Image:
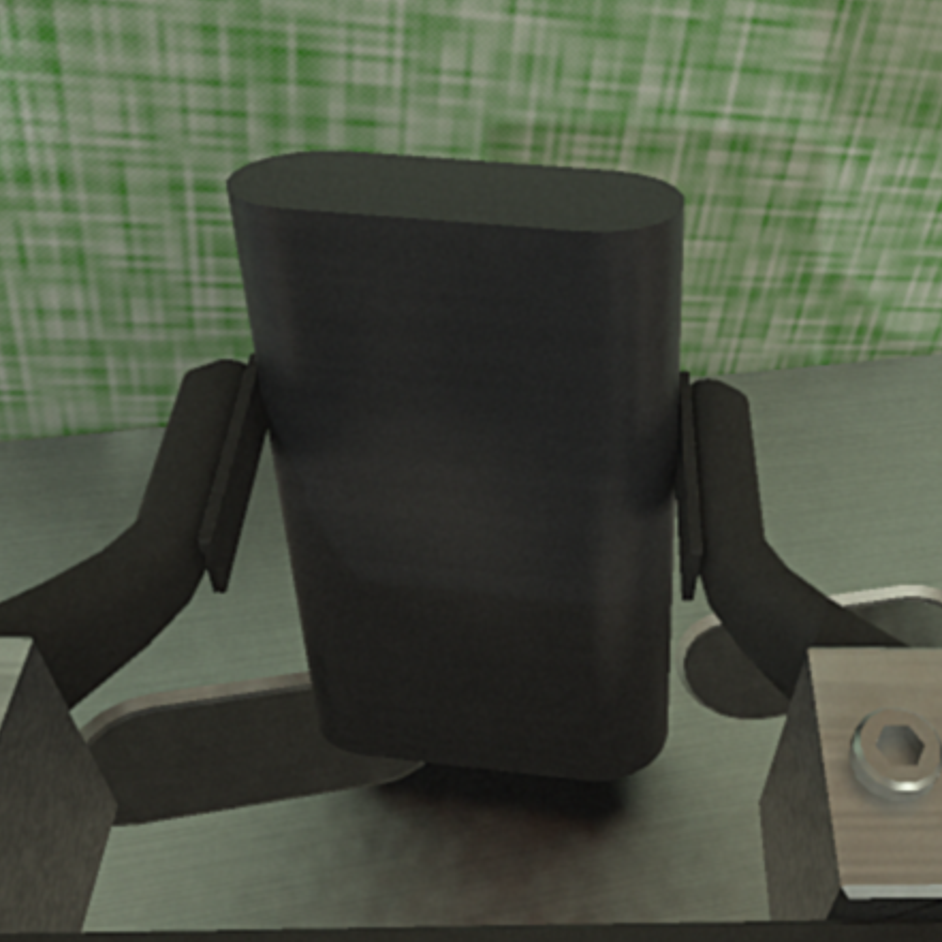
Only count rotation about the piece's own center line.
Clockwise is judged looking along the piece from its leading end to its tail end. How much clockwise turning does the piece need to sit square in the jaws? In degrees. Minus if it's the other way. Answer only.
11
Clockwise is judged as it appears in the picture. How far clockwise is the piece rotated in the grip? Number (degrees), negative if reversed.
11
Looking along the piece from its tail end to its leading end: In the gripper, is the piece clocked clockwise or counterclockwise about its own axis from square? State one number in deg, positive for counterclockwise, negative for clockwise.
-11
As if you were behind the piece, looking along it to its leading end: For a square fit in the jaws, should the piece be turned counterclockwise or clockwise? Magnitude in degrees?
counterclockwise, 11°
